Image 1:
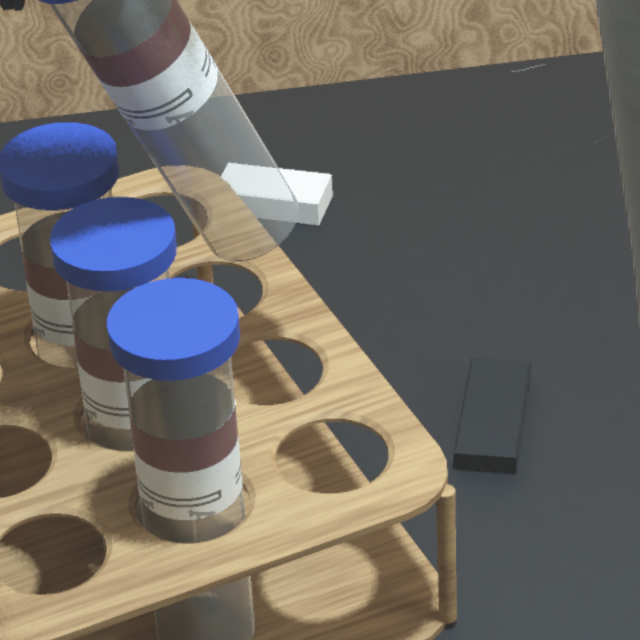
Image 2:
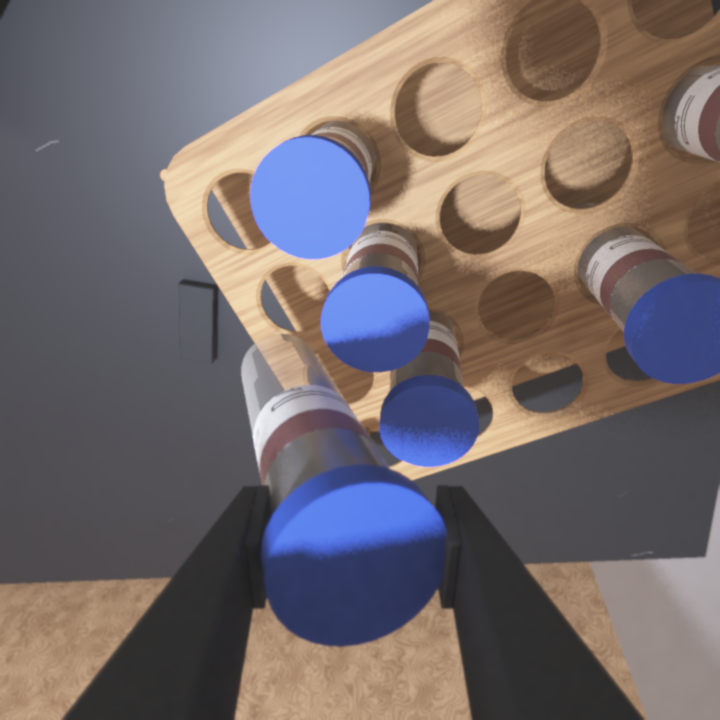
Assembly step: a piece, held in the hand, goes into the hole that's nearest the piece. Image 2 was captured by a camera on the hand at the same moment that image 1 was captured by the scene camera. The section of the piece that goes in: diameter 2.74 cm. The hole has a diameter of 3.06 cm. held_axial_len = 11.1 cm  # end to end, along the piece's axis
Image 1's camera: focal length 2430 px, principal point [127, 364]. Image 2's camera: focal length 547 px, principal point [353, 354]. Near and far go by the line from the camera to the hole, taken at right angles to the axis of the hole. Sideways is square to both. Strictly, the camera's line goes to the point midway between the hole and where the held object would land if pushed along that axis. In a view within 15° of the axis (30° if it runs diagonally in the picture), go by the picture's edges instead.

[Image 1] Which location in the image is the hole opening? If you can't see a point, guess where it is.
[268, 367]

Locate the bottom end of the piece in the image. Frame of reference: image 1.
[254, 224]

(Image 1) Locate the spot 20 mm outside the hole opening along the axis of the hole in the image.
[264, 311]

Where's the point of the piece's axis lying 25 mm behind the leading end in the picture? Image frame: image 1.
[216, 165]

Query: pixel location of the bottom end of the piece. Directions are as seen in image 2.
[279, 369]

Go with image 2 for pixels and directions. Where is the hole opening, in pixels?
[295, 301]

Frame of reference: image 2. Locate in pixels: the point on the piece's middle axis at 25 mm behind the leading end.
[289, 393]

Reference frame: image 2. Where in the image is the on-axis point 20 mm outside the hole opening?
[286, 320]

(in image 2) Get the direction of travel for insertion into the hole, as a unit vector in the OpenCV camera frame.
[0.09, -0.47, 0.88]

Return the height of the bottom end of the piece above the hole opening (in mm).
43

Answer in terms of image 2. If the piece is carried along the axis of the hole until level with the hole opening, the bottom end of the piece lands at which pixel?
[300, 320]

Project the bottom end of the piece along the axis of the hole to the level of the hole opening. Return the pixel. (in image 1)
[263, 347]

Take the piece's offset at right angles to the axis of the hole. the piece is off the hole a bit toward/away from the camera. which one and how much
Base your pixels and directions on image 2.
away, 7 mm

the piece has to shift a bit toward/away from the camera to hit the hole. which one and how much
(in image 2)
toward, 7 mm

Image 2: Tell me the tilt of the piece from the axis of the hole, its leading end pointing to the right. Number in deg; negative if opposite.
-13

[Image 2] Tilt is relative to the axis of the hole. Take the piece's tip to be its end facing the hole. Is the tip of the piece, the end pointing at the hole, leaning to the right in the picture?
No

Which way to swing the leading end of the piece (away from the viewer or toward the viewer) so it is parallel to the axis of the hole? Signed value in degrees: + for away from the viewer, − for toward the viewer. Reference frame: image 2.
-18

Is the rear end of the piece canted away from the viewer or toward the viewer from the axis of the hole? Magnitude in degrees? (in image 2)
18° toward
